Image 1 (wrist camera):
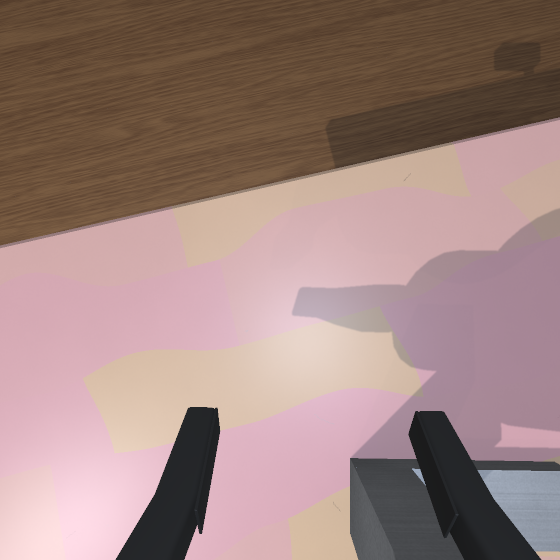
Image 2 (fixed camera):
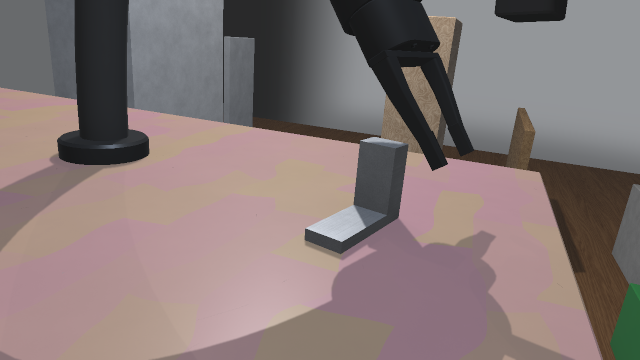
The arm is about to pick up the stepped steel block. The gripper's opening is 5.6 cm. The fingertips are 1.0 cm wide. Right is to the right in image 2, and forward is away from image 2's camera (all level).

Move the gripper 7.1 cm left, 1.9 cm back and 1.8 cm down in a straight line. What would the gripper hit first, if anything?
The stepped steel block
